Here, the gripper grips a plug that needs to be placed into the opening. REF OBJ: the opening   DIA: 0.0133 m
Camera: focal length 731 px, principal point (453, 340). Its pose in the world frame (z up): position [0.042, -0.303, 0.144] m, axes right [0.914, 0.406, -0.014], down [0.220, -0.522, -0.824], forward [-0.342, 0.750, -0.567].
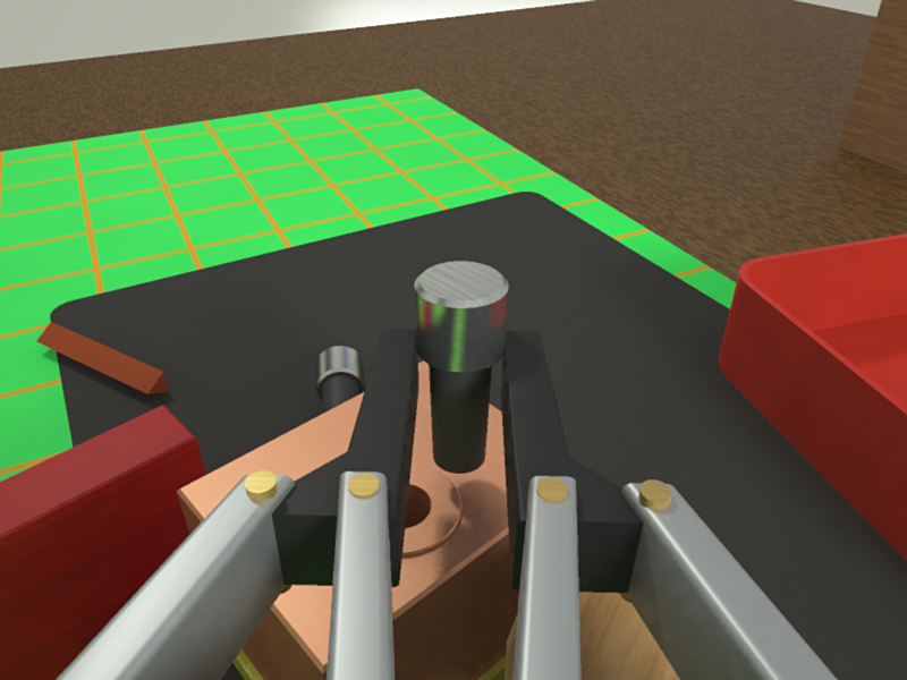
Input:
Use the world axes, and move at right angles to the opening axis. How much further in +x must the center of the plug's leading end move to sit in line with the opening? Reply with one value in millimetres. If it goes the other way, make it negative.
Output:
-8.5
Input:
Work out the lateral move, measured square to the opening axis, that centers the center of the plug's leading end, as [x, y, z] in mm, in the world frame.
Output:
[-8.5, -12.4, 0.0]
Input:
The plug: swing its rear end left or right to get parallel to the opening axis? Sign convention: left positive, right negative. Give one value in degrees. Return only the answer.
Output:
1
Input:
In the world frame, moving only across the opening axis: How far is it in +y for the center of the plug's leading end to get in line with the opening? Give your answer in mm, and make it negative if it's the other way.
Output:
-12.4
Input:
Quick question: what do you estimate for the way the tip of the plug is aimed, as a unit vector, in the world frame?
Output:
[0.00, -0.04, -1.00]
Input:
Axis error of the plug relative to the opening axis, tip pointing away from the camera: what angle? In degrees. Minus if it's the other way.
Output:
-2
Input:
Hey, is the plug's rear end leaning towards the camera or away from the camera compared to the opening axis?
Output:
Away
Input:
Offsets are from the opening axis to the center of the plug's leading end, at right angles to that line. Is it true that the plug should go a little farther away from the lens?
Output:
No
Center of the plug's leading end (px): (459, 455)
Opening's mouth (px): (401, 505)
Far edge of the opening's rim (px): (401, 483)
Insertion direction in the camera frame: [0.01, 0.82, 0.57]
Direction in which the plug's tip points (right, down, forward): [-0.01, 0.84, 0.54]
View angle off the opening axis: 43 degrees
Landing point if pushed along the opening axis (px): (459, 479)
